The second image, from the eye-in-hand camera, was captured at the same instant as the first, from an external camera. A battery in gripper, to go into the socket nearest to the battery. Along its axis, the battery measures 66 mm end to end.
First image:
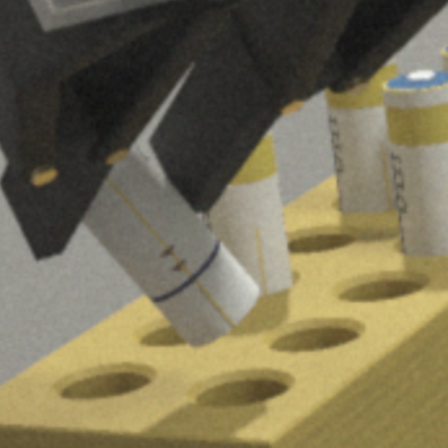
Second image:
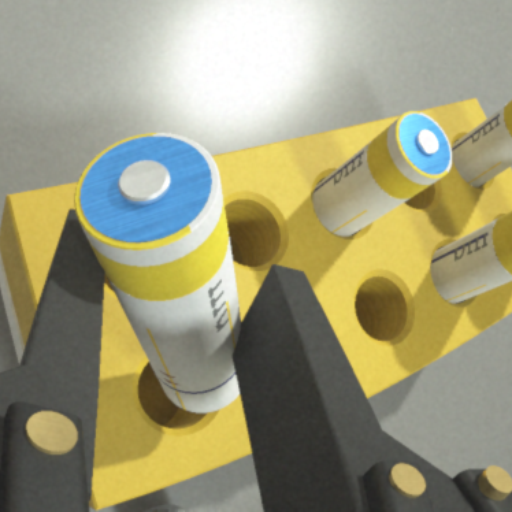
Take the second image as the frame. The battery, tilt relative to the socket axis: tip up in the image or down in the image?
Down
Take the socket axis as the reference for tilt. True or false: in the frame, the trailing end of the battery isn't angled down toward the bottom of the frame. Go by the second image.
True
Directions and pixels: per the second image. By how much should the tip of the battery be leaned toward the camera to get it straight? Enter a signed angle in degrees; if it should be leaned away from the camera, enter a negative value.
23°
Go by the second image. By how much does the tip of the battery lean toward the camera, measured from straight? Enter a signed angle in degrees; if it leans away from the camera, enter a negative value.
-23°
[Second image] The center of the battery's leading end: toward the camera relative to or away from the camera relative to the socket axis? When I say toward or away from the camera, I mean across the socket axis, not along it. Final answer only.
Away
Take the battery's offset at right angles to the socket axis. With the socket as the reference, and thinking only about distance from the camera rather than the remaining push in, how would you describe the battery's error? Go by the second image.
Further from the camera than the target
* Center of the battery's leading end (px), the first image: (224, 316)
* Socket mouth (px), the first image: (240, 387)
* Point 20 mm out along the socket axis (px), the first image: (227, 293)
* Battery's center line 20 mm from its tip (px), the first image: (162, 244)
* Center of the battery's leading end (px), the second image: (204, 372)
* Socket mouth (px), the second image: (179, 388)
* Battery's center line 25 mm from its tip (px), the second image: (188, 324)
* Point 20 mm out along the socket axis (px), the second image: (212, 381)
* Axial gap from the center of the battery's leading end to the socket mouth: 0.0146 m
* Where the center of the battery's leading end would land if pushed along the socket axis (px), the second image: (181, 378)
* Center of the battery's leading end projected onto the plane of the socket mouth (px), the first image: (234, 385)
